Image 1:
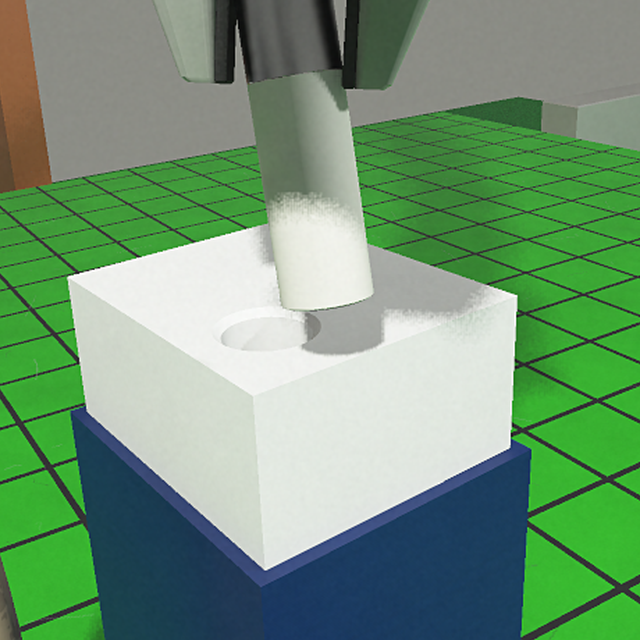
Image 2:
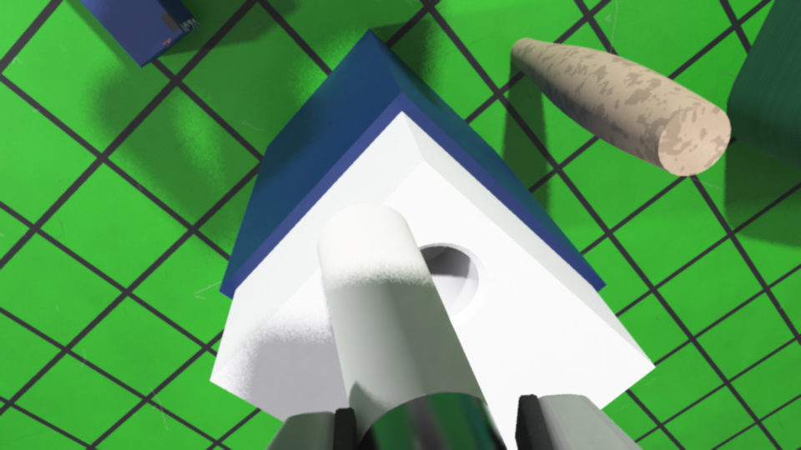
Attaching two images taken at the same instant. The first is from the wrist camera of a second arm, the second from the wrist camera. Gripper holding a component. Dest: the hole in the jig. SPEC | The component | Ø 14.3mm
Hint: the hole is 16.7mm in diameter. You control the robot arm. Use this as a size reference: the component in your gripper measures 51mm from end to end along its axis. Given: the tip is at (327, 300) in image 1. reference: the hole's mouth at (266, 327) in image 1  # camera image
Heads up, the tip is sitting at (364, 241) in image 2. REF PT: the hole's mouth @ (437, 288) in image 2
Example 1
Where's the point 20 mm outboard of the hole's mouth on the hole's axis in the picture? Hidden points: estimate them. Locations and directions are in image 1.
(259, 221)
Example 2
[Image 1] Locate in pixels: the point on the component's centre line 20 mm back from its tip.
(308, 171)
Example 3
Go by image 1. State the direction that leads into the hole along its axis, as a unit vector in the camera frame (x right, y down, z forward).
[0.06, 0.93, 0.36]
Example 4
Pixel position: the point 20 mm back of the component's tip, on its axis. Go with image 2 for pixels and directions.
(395, 338)
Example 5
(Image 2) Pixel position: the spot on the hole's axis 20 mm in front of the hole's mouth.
(458, 357)
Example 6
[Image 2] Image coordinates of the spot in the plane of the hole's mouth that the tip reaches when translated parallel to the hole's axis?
(360, 206)
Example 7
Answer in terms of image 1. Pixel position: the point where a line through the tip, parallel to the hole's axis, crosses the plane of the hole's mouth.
(330, 375)
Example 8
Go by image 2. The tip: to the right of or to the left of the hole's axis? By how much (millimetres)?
10 mm left
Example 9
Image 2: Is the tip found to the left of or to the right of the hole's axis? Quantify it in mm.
10 mm left
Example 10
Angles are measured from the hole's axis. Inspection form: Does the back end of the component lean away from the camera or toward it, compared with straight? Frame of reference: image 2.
The back end leans 11° away from the camera.
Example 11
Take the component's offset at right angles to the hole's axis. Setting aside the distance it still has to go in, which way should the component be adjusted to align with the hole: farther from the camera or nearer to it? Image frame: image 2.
Farther
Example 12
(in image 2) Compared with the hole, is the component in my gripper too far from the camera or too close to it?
It's too close to the camera.
